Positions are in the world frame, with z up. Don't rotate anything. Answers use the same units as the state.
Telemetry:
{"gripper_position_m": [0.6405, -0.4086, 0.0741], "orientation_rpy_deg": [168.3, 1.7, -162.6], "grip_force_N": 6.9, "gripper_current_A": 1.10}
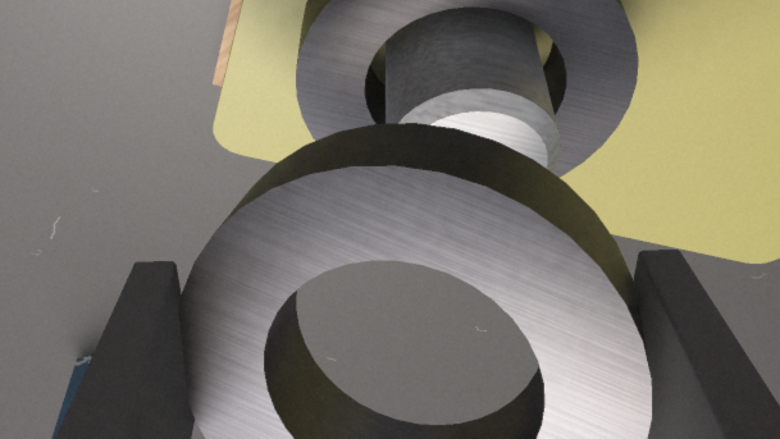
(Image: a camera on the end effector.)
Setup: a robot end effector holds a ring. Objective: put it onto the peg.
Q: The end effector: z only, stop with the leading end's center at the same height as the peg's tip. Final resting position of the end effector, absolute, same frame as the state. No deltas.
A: [0.6405, -0.4086, 0.0538]
